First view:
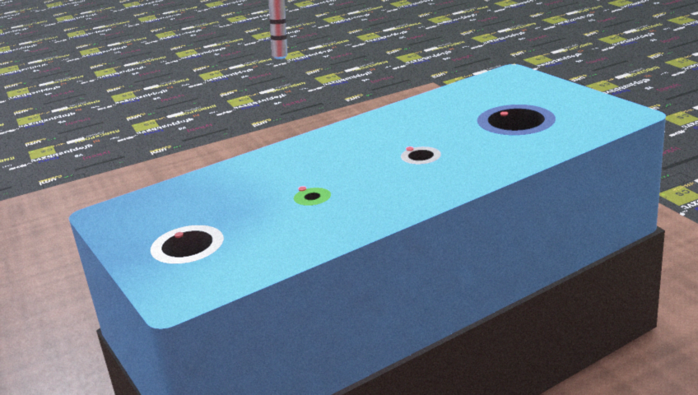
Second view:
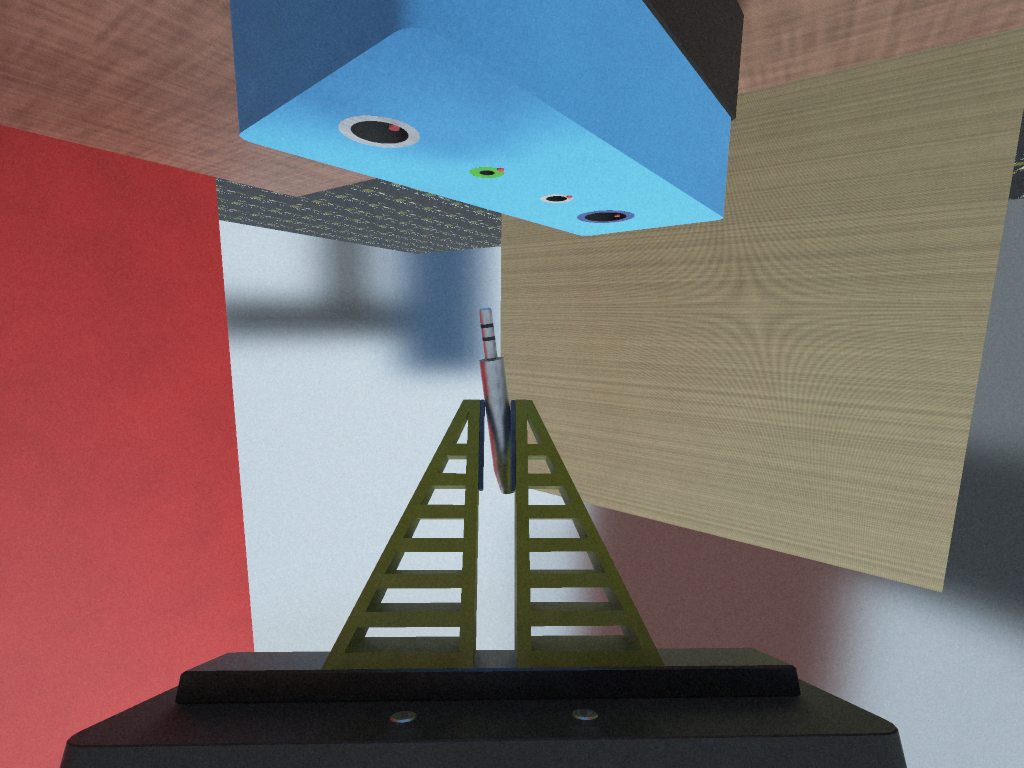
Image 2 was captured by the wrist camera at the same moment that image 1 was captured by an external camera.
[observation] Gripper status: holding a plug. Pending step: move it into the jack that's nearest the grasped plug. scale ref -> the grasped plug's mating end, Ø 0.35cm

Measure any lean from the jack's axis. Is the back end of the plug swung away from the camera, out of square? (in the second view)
Yes

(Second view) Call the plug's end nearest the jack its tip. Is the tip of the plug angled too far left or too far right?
Too far left

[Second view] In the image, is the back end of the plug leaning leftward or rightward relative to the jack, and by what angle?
Rightward, 8°

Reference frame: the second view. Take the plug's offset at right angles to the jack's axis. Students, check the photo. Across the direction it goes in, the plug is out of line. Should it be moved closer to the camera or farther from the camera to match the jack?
Farther

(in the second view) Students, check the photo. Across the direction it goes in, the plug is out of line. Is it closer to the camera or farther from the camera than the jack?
Closer

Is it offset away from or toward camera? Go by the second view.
Toward
